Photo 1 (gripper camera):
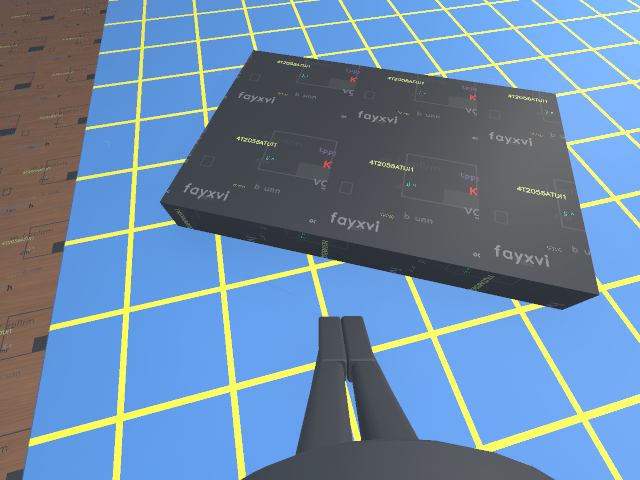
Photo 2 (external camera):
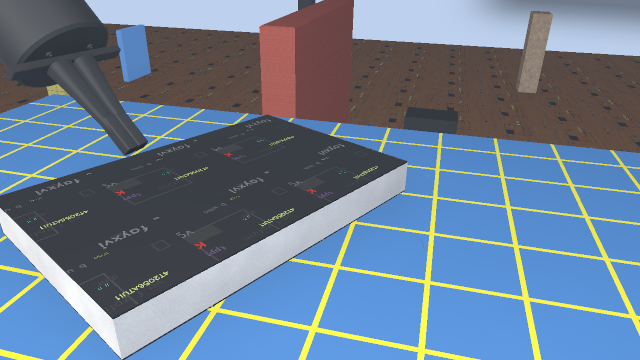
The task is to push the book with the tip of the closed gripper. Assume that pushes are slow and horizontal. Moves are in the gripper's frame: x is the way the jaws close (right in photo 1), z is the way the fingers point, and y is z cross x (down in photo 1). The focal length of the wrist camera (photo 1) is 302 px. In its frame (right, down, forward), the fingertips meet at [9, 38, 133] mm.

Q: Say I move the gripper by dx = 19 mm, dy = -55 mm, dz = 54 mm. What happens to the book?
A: It slides along with almost no turn.

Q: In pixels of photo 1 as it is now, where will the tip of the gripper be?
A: [368, 186]

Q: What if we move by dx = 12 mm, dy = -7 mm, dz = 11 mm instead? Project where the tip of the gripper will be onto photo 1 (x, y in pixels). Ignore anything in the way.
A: [363, 299]

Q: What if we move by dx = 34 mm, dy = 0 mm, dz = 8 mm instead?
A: [412, 315]
